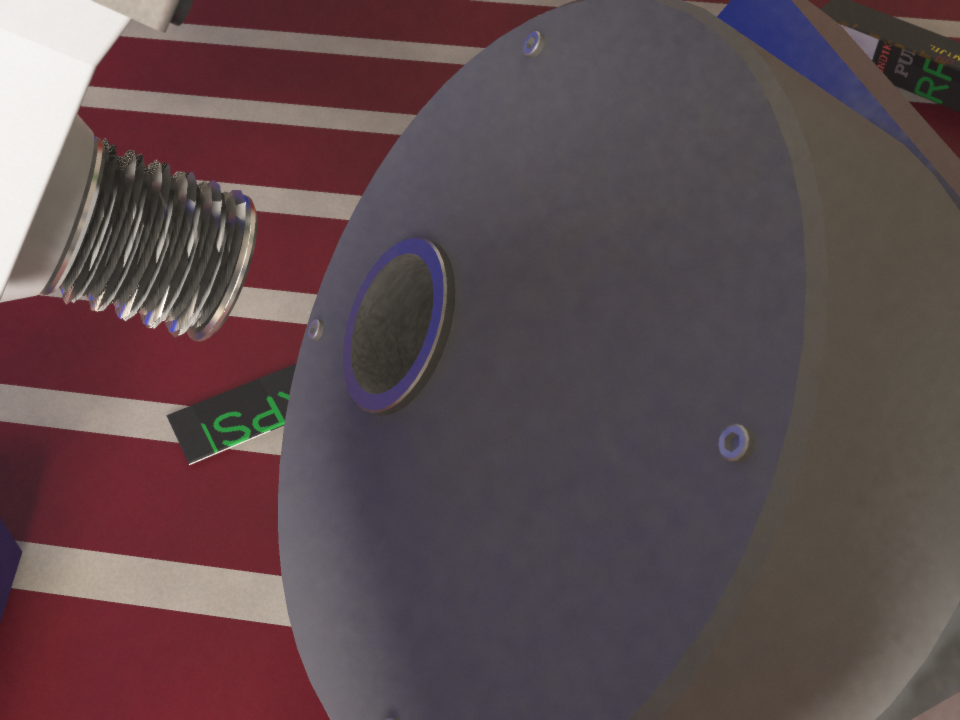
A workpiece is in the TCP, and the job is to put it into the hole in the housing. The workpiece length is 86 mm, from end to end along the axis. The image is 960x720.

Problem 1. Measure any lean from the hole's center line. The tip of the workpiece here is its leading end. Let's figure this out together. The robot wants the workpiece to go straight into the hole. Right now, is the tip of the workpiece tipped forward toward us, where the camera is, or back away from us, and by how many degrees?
Forward toward us, 3 degrees.
